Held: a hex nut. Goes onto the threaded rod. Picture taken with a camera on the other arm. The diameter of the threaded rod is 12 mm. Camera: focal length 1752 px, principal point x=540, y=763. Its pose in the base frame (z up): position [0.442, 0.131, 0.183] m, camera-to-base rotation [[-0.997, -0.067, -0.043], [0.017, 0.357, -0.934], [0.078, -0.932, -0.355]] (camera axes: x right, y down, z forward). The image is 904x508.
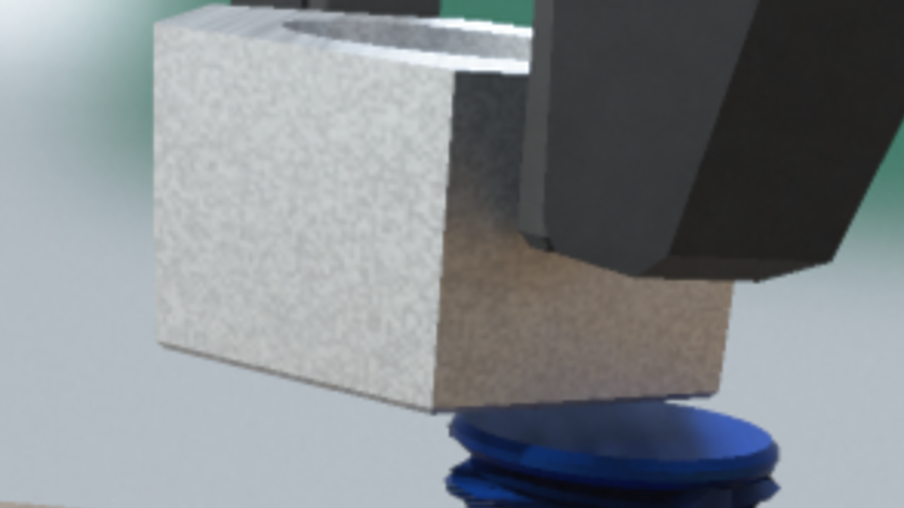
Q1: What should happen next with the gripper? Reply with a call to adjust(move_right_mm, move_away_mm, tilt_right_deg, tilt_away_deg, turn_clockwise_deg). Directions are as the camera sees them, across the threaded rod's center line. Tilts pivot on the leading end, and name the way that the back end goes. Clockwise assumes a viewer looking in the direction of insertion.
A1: adjust(6.4, -4.7, -1, 4, 0)
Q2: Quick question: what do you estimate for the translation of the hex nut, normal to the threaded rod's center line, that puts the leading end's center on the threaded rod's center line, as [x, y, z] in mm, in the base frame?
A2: [-6.3, 4.8, -0.1]
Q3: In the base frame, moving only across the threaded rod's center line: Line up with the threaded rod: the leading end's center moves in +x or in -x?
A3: -x
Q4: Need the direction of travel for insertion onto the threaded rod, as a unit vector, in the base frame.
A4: [0.00, -0.02, -1.00]
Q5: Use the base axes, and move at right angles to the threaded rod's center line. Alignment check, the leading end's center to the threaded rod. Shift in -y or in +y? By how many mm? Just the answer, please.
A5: +y, 4.8 mm
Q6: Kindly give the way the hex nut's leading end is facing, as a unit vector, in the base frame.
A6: [0.01, -0.09, -1.00]
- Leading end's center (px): x=445, y=338
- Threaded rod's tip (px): x=616, y=424
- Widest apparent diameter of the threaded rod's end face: 329 px
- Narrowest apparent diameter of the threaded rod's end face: 64 px
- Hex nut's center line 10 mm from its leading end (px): x=465, y=47
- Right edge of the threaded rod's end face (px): x=779, y=437
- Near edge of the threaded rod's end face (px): x=622, y=459
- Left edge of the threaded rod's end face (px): x=452, y=410
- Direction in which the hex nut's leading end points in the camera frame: [-0.09, 0.89, 0.44]
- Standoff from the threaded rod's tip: 1.7 mm
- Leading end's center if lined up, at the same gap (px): x=621, y=374
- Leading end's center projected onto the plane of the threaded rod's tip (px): x=442, y=385
